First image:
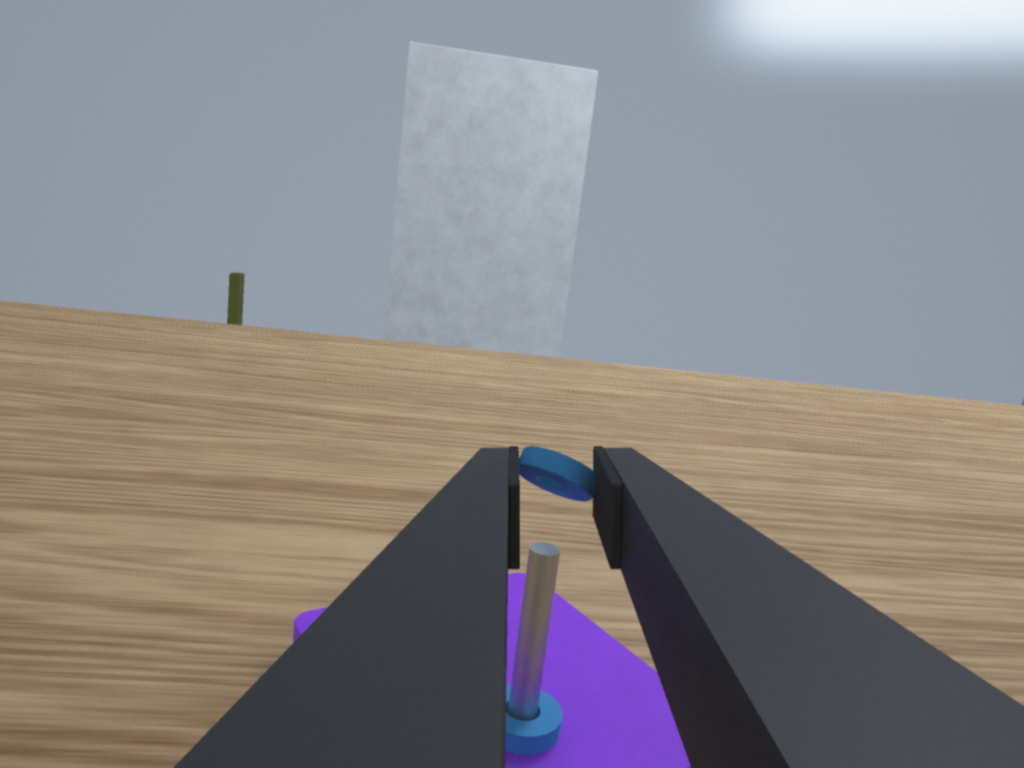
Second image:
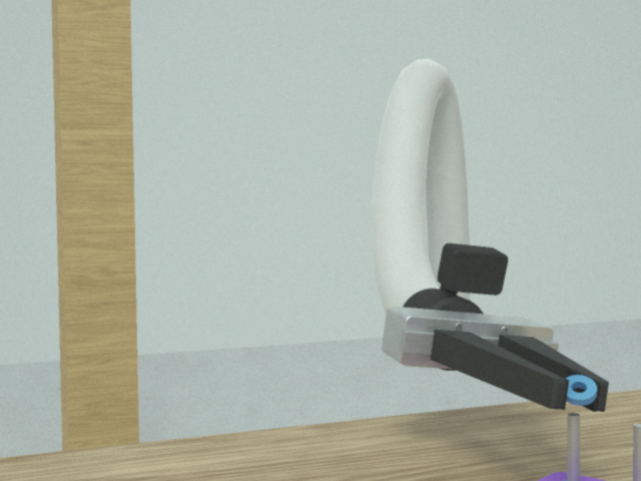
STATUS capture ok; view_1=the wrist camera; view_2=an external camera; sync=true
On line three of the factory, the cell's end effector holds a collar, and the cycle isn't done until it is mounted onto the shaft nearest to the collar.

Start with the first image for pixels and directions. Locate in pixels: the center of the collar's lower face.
(552, 484)
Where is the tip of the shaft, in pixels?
(544, 548)
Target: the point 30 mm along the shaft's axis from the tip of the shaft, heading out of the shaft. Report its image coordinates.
(563, 416)
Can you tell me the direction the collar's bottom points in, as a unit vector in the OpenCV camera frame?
[-0.38, 0.86, -0.34]
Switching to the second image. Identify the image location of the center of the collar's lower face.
(578, 393)
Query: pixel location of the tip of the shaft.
(573, 414)
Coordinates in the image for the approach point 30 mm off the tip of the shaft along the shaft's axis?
(573, 360)
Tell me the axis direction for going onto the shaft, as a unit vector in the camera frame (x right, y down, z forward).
[0.01, 1.00, 0.05]
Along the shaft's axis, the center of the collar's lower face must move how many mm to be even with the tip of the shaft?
13.0 mm
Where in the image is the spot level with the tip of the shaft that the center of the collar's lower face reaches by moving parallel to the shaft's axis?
(578, 416)
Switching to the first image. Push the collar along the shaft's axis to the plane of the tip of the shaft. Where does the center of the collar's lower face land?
(545, 538)
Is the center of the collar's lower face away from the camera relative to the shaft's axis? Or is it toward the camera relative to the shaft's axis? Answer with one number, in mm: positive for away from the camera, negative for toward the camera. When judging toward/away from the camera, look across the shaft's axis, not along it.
5.8
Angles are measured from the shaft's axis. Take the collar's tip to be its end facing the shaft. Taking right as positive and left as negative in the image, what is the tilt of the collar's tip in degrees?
-14°
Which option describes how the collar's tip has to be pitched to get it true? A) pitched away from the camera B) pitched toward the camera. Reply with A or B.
A
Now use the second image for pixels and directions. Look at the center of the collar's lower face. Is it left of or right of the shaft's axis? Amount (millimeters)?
right, 2.7 mm
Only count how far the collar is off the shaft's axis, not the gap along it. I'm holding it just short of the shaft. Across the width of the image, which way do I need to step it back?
To the left.
